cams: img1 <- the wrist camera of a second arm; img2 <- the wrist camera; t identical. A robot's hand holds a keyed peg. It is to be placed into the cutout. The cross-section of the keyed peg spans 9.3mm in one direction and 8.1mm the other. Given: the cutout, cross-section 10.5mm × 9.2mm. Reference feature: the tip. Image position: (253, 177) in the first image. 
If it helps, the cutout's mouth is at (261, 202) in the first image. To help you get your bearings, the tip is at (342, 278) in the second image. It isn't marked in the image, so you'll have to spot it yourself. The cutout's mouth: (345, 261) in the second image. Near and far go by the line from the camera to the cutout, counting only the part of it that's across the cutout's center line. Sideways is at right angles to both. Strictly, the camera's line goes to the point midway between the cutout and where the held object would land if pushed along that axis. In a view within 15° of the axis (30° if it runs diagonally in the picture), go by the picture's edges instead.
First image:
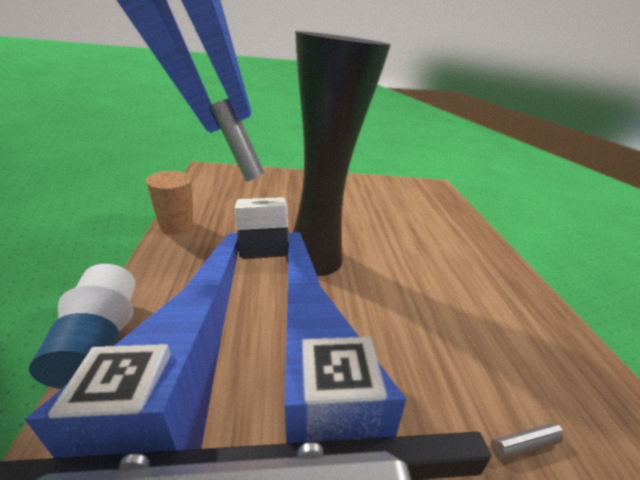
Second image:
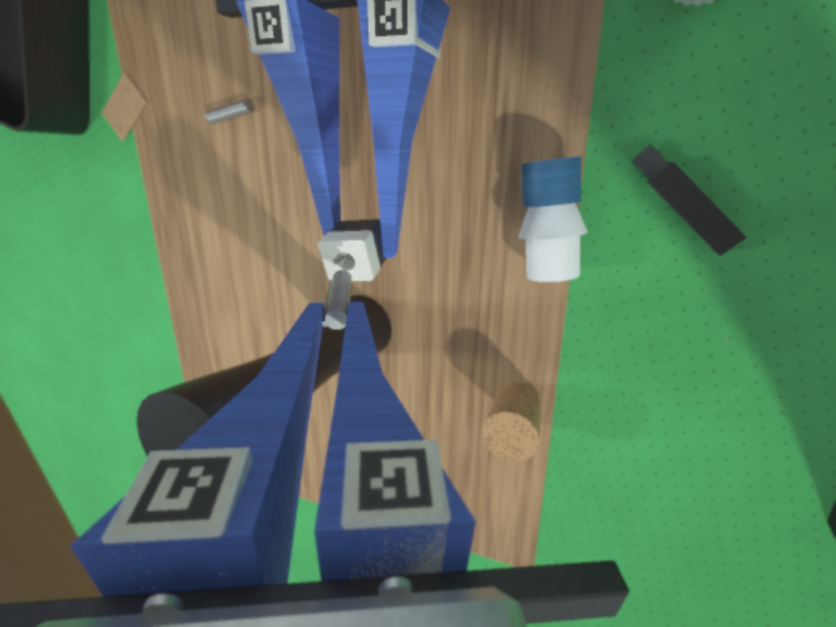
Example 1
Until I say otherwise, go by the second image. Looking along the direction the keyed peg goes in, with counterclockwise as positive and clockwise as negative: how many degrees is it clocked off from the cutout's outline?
9°
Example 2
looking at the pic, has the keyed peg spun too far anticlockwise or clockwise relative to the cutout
anticlockwise
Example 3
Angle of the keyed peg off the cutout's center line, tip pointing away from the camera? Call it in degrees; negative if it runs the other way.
17
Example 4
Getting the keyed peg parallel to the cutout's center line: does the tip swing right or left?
right
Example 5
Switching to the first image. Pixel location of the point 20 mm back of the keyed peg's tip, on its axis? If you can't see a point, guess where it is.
(233, 134)
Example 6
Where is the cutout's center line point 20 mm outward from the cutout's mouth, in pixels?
(258, 157)
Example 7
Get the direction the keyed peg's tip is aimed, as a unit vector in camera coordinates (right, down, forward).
[0.35, 0.85, 0.39]
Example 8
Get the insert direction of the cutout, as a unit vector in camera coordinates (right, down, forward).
[0.01, 0.95, 0.31]
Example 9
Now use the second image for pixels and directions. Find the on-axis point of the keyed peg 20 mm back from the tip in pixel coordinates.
(339, 301)
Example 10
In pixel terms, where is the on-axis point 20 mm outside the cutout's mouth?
(326, 285)
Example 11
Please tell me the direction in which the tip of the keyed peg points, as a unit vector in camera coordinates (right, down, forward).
[-0.09, -0.51, 0.85]
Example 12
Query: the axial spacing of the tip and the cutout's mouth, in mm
11
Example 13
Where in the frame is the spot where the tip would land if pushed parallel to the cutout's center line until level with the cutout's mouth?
(352, 265)
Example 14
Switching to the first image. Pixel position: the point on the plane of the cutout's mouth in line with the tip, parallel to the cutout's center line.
(255, 201)
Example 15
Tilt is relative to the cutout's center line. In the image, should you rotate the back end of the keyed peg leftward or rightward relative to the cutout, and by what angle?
Rightward, 21°
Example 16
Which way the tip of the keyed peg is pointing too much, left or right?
It points too much to the right.
